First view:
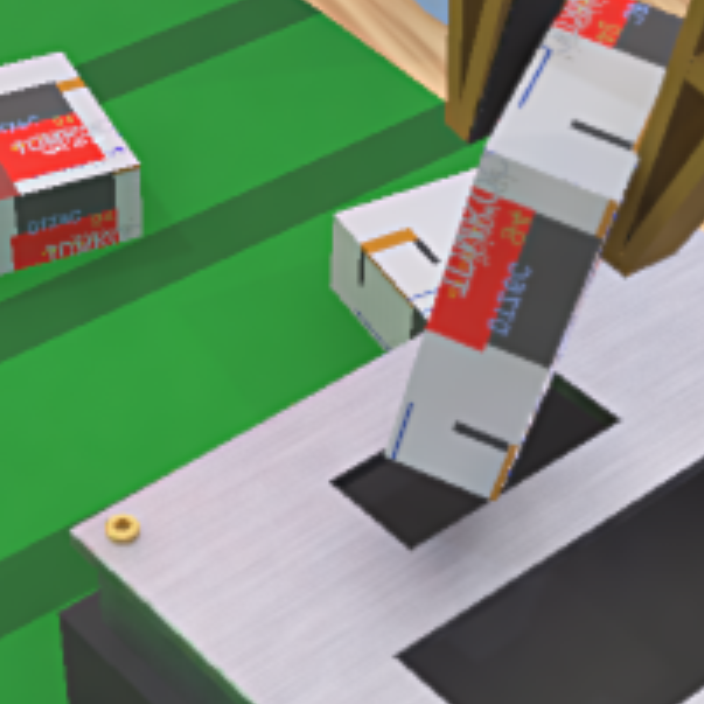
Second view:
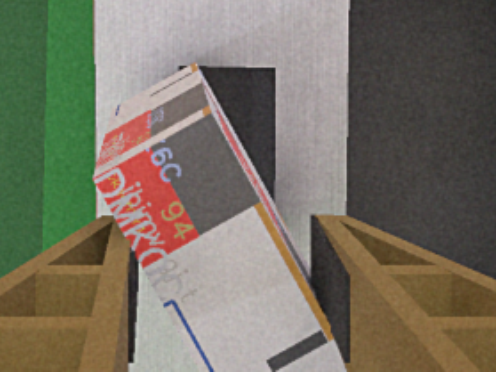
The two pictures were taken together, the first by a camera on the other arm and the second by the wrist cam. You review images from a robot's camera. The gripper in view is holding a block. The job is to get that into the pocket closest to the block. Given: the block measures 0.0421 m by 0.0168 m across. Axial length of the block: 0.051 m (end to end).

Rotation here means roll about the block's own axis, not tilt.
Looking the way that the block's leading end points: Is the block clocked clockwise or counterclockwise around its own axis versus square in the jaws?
counterclockwise
